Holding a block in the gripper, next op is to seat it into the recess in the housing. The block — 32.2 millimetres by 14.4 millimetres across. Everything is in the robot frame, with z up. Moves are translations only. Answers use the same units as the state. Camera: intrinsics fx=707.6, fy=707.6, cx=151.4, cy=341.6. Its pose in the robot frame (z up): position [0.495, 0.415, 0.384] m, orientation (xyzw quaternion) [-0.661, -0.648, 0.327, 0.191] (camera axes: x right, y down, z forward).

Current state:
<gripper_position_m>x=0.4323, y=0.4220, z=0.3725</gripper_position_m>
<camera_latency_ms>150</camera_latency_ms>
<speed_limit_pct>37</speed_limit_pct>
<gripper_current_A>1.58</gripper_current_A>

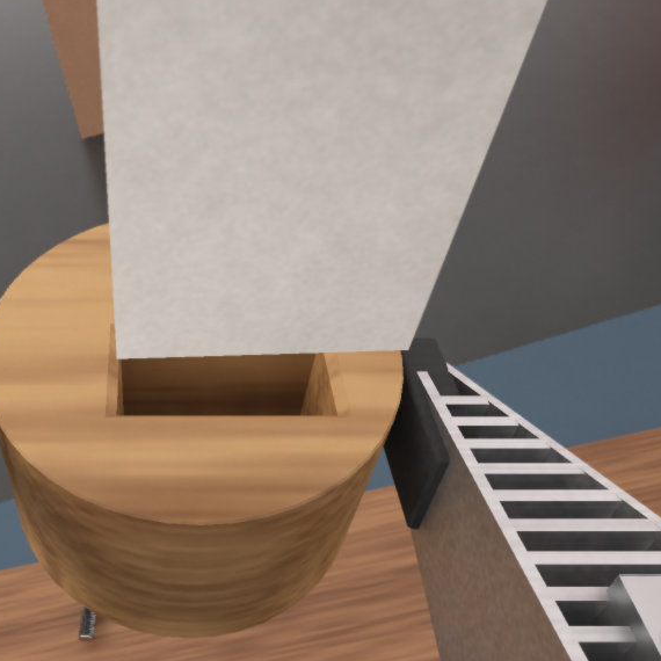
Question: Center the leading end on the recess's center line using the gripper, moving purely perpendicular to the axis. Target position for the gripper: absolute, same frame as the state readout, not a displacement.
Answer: x=0.4150, y=0.4211, z=0.3727

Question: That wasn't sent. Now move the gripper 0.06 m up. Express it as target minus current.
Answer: x=0.0000, y=0.0000, z=0.0600
